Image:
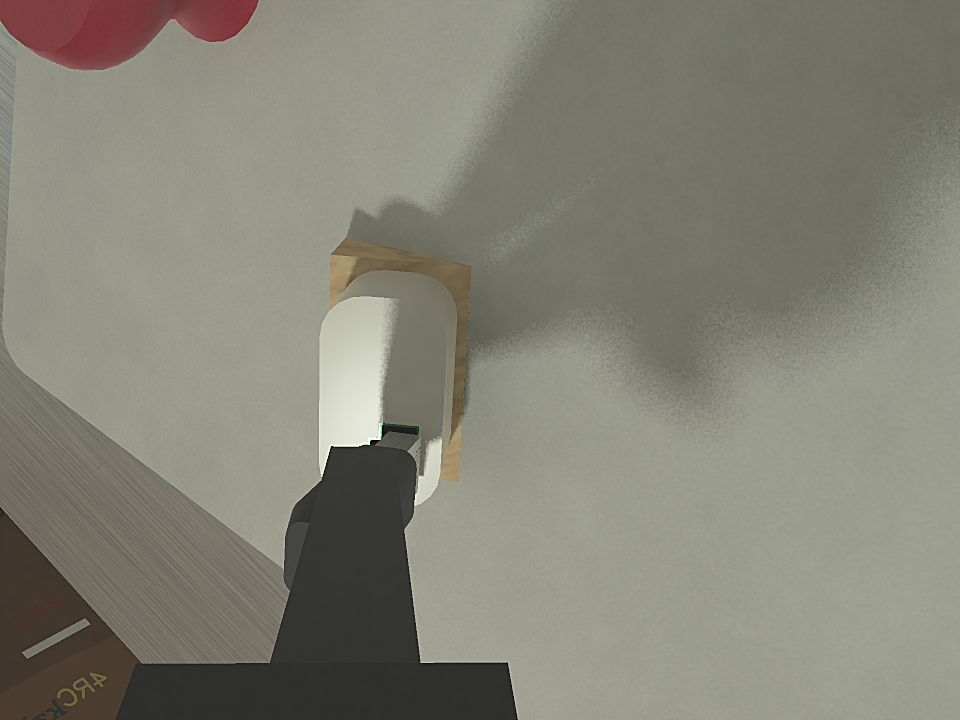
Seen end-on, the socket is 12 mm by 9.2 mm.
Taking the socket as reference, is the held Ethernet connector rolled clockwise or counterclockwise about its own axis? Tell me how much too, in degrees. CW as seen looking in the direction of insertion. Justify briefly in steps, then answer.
Across its tip, its midline runs from [382, 458] to [425, 464]
Matched to the socket, that would run from [382, 458] to [425, 464]
So it's rolled about 0°
Answer: 0°
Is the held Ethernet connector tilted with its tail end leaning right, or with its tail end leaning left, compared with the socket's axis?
left
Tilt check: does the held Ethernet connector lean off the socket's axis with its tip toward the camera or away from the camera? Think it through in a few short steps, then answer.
Tip at [403, 461]
10 mm back along its center line: [390, 476]
If it were straight, that would be at [395, 484]
The difference has a component of 4.9 px toward the camera
At about 4.72 px/mm, that's 4.9 / 4.72 = 1.0 mm
Its tail end leans asin(1.0 / 10) = 6° that way, so its tip points away from the camera
Answer: away
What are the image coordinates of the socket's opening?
[398, 454]
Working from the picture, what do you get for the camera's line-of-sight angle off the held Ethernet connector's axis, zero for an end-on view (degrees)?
23°
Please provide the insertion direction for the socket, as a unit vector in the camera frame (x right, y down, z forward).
[0.08, -0.34, 0.94]
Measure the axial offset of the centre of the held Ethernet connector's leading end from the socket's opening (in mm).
2.3 mm
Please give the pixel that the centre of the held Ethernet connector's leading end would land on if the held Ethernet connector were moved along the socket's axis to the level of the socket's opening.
[405, 456]
